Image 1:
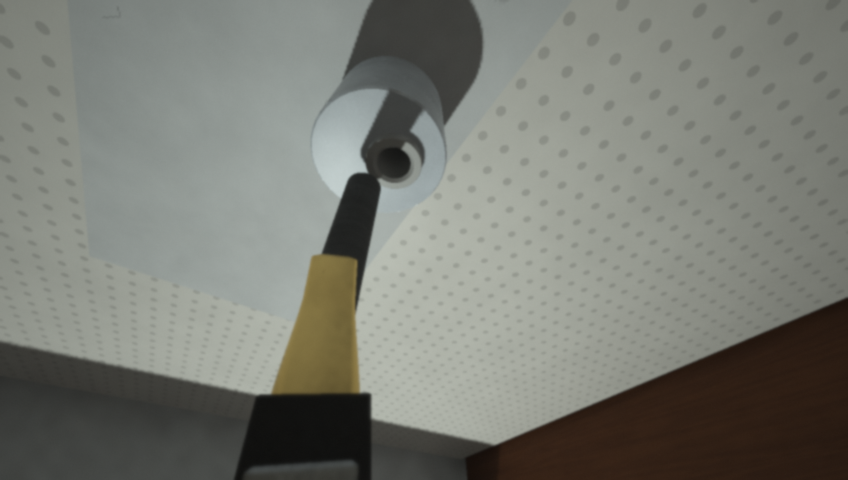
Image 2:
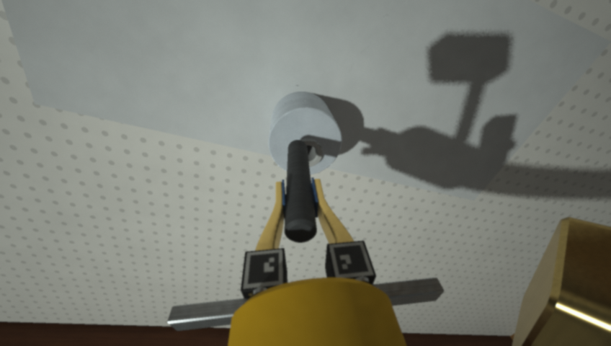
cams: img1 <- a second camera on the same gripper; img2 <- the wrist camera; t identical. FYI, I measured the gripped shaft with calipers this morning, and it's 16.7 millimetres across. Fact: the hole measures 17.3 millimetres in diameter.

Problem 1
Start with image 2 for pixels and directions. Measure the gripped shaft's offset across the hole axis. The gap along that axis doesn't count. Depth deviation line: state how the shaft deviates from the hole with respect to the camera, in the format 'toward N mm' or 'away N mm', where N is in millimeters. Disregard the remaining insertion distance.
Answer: toward 12.9 mm

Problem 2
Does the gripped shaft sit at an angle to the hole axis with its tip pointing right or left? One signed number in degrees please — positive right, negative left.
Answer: 2

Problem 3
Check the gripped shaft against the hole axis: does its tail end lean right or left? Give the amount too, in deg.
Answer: 2 degrees left

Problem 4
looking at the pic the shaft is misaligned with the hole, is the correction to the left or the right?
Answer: to the right

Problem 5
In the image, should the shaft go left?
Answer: No
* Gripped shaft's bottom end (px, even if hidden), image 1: (364, 185)
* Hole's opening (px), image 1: (393, 165)
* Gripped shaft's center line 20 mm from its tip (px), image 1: (357, 210)
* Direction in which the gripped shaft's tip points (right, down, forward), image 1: [0.01, -0.68, 0.73]
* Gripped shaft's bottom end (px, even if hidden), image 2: (297, 147)
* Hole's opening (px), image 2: (307, 154)
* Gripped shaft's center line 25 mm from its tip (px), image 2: (298, 162)
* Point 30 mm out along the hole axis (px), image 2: (310, 171)
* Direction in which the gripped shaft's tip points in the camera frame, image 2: [-0.05, -0.53, 0.84]
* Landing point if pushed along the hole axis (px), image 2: (297, 143)
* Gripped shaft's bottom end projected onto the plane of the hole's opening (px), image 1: (367, 175)
